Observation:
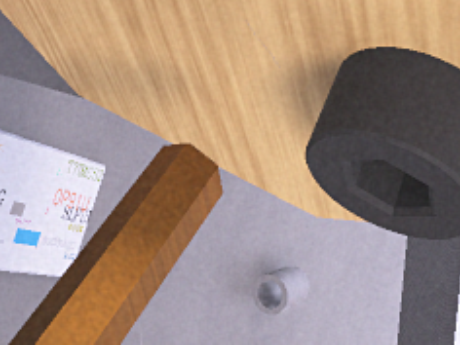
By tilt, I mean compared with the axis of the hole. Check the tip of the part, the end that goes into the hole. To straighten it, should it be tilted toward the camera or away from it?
Toward the camera
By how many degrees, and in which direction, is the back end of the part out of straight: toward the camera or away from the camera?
7°, toward the camera
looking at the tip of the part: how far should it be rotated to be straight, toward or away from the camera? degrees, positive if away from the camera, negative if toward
-7°
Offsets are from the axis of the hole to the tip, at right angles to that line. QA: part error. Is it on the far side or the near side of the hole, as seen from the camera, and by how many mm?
Far side, 8.3 mm
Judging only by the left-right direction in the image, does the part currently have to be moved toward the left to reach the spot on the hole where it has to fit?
No
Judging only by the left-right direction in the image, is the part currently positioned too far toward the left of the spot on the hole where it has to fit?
Yes
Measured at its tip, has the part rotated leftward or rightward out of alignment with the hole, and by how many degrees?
Rightward, 8°
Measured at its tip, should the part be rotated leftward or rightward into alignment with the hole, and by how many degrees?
Leftward, 8°
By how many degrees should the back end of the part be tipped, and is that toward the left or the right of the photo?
8°, toward the right.
